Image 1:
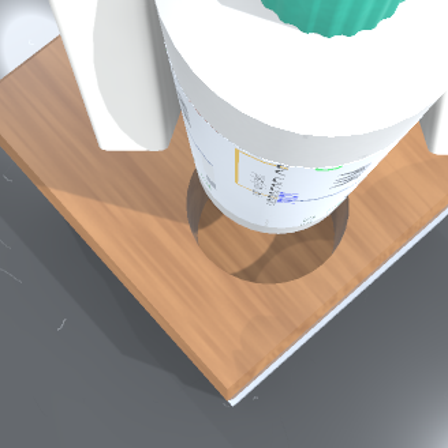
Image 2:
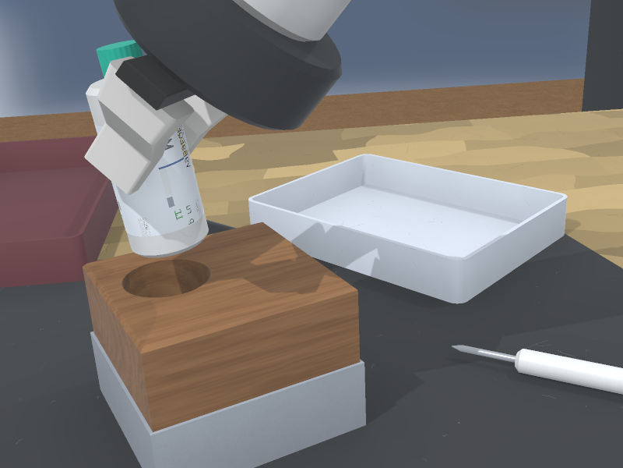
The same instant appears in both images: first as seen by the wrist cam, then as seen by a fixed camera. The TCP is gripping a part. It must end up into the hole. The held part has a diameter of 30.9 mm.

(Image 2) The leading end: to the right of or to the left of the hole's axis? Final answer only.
Right

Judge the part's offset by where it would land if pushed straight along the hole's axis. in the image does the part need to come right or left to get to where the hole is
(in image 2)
left

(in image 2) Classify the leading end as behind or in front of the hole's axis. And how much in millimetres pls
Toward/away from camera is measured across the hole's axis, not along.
In front, 3 mm

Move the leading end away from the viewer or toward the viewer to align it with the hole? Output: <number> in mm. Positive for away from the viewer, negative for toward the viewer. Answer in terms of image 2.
+3

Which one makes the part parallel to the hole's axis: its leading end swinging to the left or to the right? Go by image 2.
Left

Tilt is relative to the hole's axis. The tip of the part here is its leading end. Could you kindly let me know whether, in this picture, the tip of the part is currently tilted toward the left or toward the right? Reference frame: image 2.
The tip is tilted toward the right.

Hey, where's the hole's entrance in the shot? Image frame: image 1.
[268, 203]

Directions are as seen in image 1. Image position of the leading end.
[275, 155]

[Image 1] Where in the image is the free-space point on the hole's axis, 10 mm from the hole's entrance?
[269, 188]

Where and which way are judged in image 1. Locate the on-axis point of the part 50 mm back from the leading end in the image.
[307, 34]

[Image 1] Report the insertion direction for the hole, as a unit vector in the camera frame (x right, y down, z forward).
[-0.06, 0.11, 0.99]

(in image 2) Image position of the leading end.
[171, 242]

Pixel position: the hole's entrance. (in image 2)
[166, 277]

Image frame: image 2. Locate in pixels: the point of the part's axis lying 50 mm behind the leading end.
[138, 120]

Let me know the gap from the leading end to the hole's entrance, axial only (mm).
16 mm

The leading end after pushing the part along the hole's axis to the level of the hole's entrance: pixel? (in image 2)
[176, 279]

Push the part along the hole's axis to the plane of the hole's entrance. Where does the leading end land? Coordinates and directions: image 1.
[273, 183]

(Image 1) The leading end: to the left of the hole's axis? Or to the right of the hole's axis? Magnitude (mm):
Right, 1 mm
